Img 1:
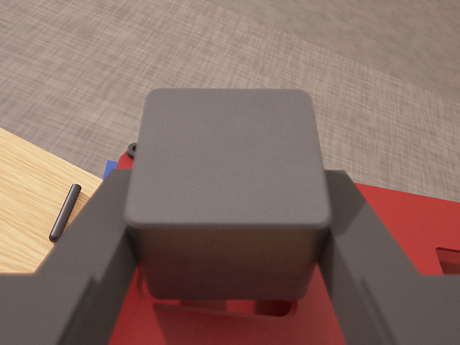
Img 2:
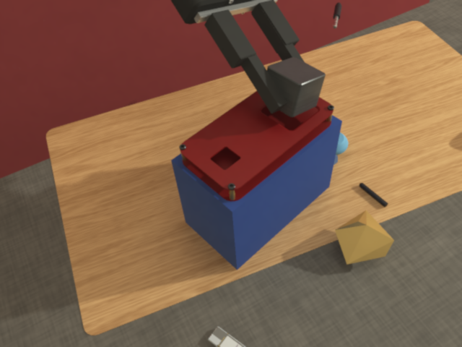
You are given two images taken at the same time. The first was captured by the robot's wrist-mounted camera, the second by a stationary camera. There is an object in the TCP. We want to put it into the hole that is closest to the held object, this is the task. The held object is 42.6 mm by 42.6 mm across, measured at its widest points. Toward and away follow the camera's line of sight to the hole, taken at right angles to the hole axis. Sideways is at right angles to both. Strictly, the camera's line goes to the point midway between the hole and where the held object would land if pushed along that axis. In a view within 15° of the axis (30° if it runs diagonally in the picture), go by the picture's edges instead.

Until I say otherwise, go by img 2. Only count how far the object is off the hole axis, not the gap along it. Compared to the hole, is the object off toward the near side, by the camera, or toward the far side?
Toward the far side, 1.3 mm.
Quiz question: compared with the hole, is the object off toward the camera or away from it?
Away from it
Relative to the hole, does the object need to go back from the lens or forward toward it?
Forward toward the lens, 1.3 mm.
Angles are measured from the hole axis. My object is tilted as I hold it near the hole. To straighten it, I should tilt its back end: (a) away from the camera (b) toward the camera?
b
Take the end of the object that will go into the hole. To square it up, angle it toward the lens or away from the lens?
Away from the lens
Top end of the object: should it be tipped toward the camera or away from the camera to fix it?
toward
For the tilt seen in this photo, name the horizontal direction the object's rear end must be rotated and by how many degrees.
Left, 9.0°
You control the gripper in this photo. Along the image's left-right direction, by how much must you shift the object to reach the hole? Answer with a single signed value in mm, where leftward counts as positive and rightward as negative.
-1.3 mm
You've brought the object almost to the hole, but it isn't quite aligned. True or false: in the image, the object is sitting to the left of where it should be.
True
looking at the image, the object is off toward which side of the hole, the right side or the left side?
the left side
